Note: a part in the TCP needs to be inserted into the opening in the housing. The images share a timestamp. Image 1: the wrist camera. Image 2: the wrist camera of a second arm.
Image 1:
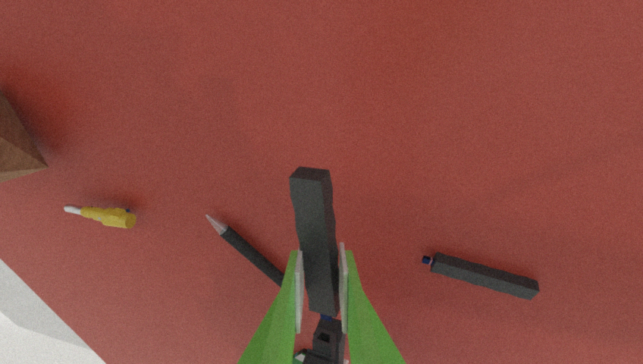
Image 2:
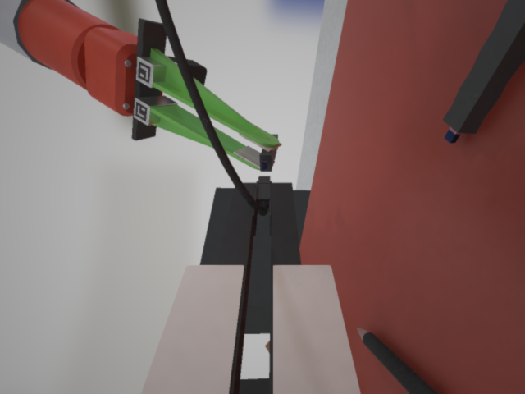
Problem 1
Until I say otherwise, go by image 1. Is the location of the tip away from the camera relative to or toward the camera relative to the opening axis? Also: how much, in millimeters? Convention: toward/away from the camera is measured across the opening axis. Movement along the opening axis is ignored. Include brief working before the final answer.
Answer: Image 1: tip at [327, 317], opening at [324, 337]
Image 2: tip at [264, 166], opening at [264, 182]
Let g be the gap along the axis, d the offset away from image 1's camera, and s the offset to the right in image 1
s ≈ 1.2 mm
In image 1 it looks 7.6 mm out along the axis: 0.47 g + 0.88 d - 0.01 s = 7.6
In image 2 it looks 10.6 mm out along the axis: 0.52 g - 0.22 d + 0.83 s = 10.6
Solving: g = 18.1 mm, d = -1.0 mm
Answer: toward, 1.0 mm
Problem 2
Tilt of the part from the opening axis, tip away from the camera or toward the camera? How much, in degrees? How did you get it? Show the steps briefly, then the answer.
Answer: Tip at [327, 317]
50 mm back along its center line: [315, 223]
If it were straight, that would be at [328, 235]
The difference has a component of 13.3 px away from the camera
At about 2.1 px/mm, that's 13.3 / 2.1 = 6.3 mm
Its back end leans asin(6.3 / 50) = 7° that way, so its tip points toward the camera
Answer: toward, 7 deg
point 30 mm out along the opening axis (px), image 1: [324, 298]
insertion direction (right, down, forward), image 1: [0.00, 0.79, 0.62]
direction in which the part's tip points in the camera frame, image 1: [0.09, 0.86, 0.51]
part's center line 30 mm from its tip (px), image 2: [269, 153]
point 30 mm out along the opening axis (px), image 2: [265, 160]
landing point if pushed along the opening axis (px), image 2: [263, 180]
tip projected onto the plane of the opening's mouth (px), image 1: [327, 339]
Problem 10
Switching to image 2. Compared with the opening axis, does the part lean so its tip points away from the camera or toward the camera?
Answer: toward
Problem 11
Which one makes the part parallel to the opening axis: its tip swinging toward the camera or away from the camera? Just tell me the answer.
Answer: away
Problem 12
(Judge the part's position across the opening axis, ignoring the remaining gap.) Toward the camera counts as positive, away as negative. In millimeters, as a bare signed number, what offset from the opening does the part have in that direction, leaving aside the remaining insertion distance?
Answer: 1.5
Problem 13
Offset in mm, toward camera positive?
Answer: 1.5 mm
